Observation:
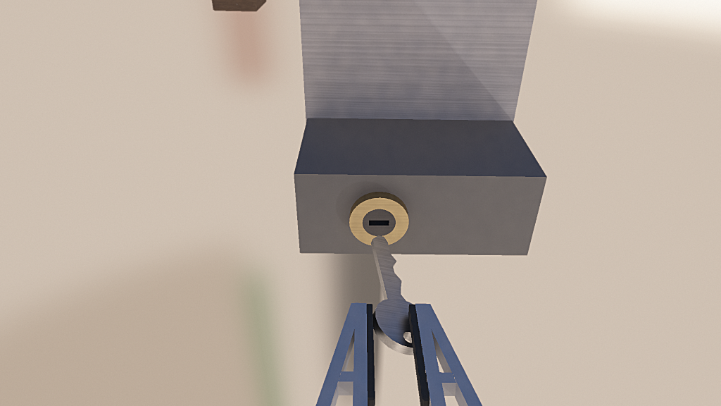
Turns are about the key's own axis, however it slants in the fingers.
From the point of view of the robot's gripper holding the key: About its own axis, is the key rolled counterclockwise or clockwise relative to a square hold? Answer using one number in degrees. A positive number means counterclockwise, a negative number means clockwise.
-20
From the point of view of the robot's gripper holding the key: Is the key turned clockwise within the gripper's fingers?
yes
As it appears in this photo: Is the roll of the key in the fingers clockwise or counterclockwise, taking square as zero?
clockwise
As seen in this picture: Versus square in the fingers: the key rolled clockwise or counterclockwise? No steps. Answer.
clockwise
